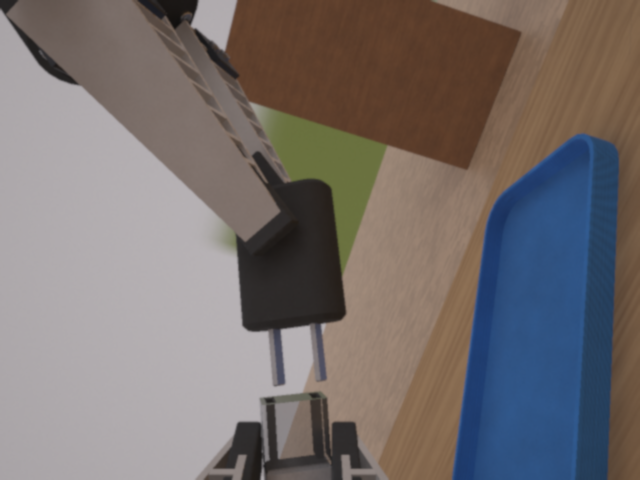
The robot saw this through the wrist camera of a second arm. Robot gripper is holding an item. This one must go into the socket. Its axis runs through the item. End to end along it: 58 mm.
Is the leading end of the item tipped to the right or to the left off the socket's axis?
right
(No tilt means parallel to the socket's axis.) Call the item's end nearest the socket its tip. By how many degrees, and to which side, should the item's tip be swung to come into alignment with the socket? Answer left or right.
2 degrees, left
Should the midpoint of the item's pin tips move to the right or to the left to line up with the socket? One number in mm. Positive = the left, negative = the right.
2
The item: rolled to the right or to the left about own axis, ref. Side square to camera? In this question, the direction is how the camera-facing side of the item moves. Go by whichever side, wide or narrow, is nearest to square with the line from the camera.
left
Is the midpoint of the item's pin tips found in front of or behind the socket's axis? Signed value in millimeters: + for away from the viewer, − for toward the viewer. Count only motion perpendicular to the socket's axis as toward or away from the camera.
2
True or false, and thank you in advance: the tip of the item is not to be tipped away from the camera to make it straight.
False
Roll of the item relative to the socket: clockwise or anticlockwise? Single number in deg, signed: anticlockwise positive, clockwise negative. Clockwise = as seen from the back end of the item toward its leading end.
-27
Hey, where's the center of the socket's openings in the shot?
(292, 397)
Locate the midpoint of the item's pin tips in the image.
(300, 383)
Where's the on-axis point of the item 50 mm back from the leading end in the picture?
(284, 215)
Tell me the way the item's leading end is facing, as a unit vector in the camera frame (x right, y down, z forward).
[0.11, 0.97, -0.24]
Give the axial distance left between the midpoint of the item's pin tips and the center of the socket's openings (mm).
3 mm
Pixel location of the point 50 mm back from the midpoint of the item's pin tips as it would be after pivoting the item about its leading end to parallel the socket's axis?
(289, 208)
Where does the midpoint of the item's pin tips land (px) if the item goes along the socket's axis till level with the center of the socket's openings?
(301, 395)
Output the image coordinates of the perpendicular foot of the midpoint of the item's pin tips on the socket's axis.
(291, 385)
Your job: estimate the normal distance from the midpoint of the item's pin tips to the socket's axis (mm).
3 mm
